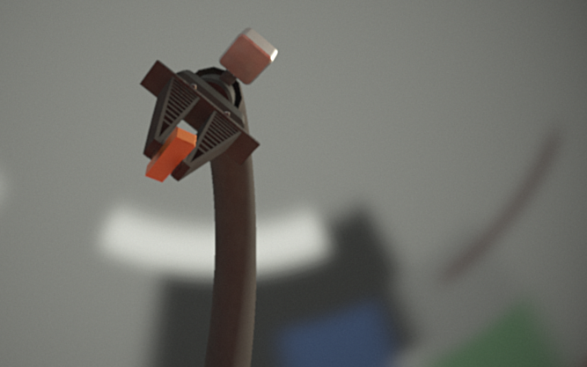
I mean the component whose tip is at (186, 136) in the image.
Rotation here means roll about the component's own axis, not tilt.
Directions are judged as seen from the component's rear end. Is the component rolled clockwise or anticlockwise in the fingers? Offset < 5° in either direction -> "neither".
Clockwise
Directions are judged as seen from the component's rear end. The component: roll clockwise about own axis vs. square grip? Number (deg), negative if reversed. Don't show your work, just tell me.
+21.4
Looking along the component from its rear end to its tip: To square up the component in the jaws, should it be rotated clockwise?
No
